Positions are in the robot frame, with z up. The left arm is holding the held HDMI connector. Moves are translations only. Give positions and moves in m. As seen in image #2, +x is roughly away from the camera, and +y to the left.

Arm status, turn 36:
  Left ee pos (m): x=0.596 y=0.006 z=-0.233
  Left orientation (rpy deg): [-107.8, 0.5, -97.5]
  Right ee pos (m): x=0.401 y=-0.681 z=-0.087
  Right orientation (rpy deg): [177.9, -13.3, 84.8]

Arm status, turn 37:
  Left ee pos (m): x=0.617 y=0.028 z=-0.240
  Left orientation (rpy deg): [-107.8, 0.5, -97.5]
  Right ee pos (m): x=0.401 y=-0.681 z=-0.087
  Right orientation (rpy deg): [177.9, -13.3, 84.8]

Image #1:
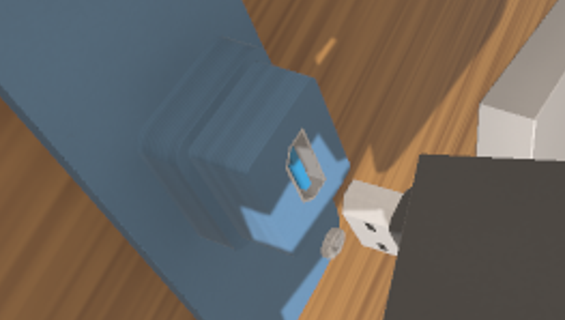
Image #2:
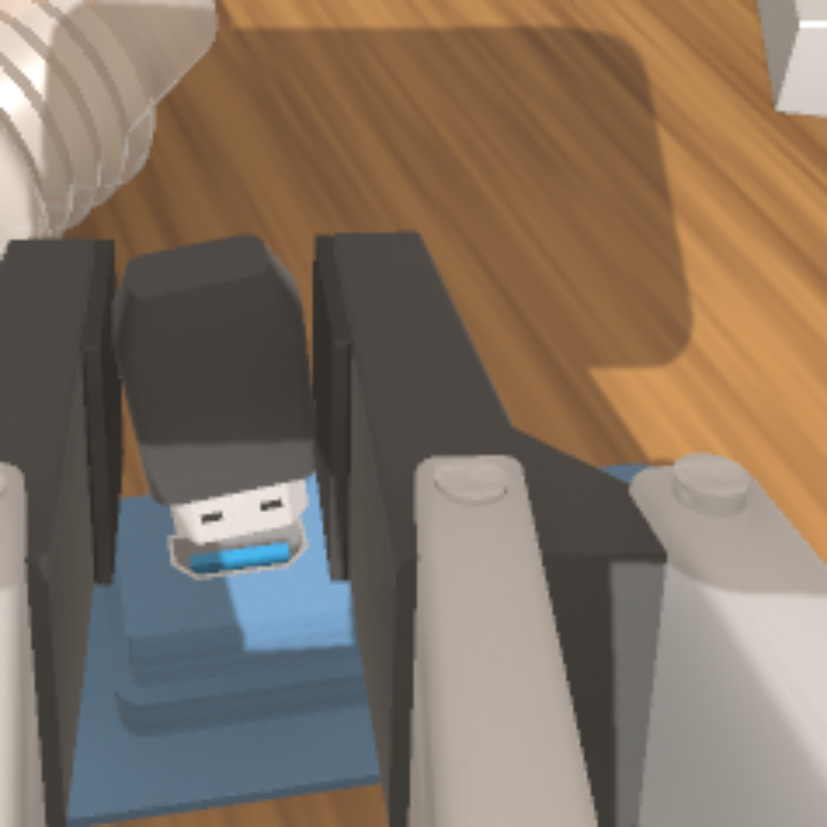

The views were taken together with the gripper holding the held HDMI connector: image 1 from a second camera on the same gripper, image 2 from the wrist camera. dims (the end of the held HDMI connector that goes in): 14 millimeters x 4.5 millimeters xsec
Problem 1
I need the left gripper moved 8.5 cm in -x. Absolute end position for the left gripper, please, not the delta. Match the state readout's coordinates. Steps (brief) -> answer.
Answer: Now at x=0.617 y=0.028 z=-0.240
Move by x=-0.085 y=0.000 z=0.000
x: 0.617 - 0.085 = 0.532
y: 0.028 + 0.000 = 0.028
z: -0.240 + 0.000 = -0.240
Answer: x=0.532 y=0.028 z=-0.240
